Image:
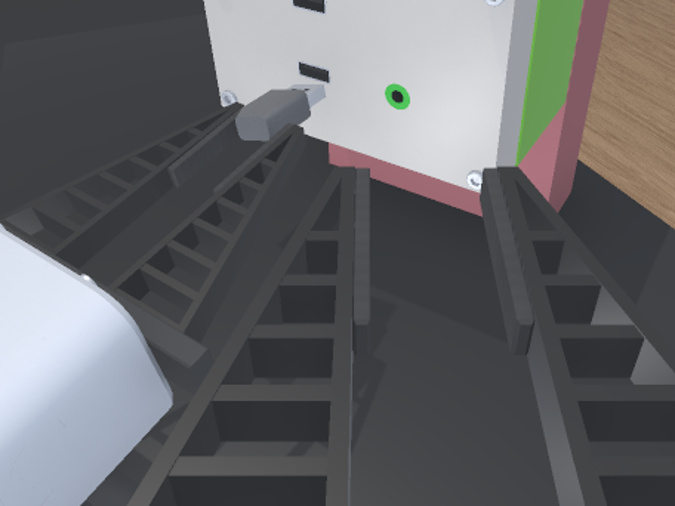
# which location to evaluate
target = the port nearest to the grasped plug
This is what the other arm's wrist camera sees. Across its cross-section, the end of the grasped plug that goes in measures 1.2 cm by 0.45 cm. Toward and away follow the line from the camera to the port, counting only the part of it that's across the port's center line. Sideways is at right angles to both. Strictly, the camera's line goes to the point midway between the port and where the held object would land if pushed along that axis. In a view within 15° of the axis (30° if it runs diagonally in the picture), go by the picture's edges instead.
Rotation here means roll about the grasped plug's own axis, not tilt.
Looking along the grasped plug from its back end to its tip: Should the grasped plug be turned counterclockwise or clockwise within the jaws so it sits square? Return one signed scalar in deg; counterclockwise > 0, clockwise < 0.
-15
